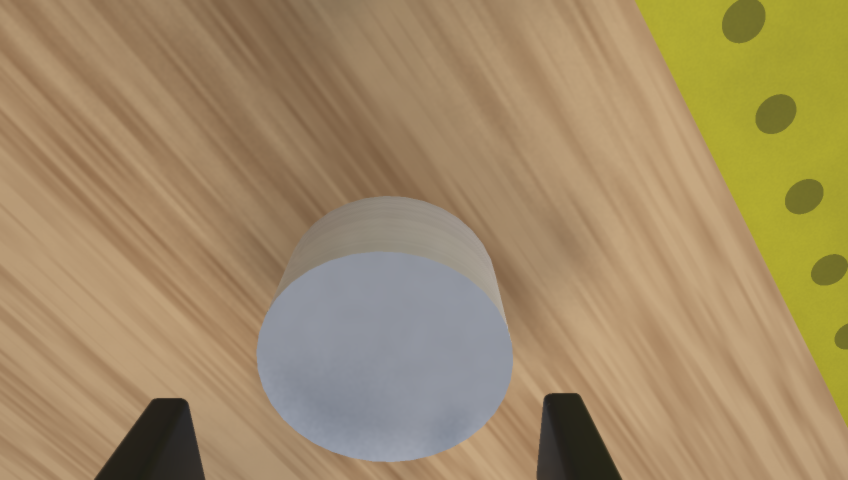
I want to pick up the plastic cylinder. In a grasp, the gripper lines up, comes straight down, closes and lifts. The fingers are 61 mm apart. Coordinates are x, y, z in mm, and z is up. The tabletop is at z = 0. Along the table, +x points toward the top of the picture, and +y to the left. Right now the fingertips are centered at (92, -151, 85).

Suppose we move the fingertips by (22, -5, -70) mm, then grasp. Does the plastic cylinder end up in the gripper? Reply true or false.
false

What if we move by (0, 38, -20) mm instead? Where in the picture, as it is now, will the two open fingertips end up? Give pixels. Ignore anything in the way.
(46, 373) and (339, 369)
